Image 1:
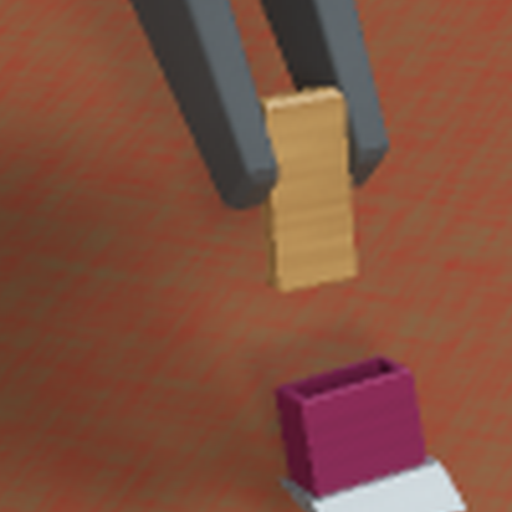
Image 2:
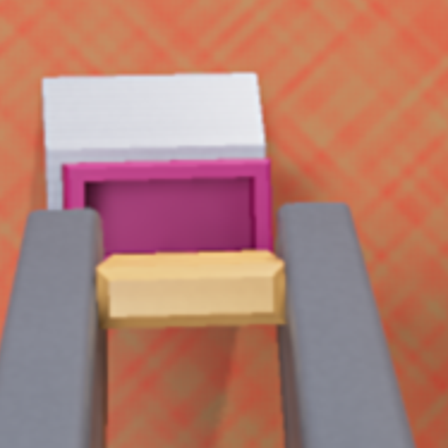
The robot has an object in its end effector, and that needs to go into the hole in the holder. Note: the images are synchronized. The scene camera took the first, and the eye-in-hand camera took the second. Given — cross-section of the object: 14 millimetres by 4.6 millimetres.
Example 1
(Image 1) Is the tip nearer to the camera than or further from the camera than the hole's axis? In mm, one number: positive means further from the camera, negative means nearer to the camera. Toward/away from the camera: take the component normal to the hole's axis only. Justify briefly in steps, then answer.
Tip at (312, 284), hole at (342, 377)
Gap along the axis ≈ 15.2 mm
Pushed straight in, it lands at (327, 371)
Its miss has a component of 9.2 px further from the camera
Scale that way ≈ 2.0 px/mm
Offset = 9.2 / 2.0 = 4.6 mm
Answer: +4.6

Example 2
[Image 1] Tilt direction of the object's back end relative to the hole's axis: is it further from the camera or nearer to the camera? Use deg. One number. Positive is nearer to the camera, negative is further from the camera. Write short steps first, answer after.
If it were straight, the object would be seen about 72° from end-on
It's seen about 73° from end-on
Its back end leans 73 - 72 = 1° further from the camera, so its tip points nearer to the camera
Answer: -1

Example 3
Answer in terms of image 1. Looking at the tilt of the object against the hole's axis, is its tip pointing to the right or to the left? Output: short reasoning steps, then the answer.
Tip at (312, 284)
30 mm back along its center line: (299, 109)
If it were straight, that would be at (282, 111)
The difference has a component of 17.3 px to the right
At about 6.16 px/mm, that's 17.3 / 6.16 = 2.8 mm
Its back end leans asin(2.8 / 30) = 5° that way, so its tip points to the left
Answer: Left

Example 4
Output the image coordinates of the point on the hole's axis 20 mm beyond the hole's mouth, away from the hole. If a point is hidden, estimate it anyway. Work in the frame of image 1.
(323, 263)

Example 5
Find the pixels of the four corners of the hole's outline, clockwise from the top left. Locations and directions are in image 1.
(286, 386), (378, 358), (398, 369), (305, 397)

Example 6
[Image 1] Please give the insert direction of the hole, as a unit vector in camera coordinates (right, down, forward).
[0.18, 0.95, 0.25]

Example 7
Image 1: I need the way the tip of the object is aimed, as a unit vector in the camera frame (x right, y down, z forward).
[0.09, 0.96, 0.25]

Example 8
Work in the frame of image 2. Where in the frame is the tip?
(190, 278)

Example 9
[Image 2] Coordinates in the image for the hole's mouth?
(170, 216)

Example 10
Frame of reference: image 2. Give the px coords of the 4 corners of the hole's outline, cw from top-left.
(83, 181), (254, 176), (256, 251), (85, 257)

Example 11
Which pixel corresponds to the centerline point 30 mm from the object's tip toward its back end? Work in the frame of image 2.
(191, 294)

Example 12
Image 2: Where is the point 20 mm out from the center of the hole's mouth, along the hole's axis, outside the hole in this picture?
(189, 224)

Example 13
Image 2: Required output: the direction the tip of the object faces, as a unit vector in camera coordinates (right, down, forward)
[-0.03, -0.05, 1.00]

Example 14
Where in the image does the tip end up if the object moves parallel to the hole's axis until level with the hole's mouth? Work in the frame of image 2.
(176, 267)
